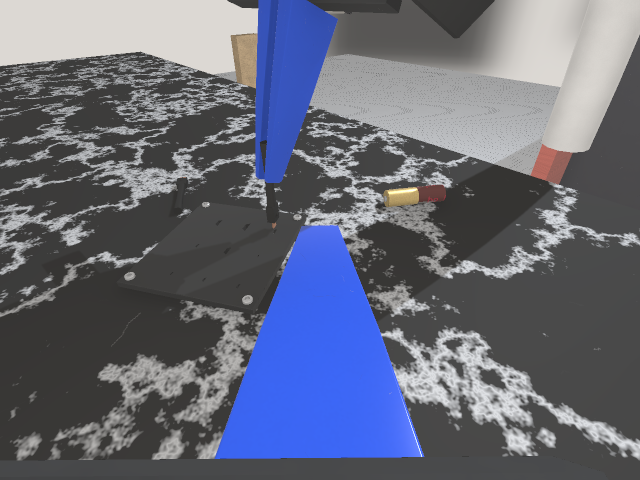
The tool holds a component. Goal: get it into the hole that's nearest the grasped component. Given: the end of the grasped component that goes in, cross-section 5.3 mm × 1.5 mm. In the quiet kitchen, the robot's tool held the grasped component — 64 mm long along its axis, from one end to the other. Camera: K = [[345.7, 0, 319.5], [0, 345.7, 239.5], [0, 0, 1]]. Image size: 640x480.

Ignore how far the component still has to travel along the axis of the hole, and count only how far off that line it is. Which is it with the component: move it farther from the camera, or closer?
Move it closer to the camera, 3.3 mm.

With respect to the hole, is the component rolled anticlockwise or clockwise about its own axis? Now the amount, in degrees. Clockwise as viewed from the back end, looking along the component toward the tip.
Can't tell exactly from this view: probably between 20 degrees clockwise and 37 degrees anticlockwise. I'd look again from closer, or from another side.

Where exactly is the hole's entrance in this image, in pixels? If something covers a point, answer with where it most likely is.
(274, 231)

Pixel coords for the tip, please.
(274, 226)

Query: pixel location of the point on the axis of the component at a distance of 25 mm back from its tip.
(270, 196)

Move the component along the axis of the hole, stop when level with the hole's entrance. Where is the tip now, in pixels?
(274, 228)
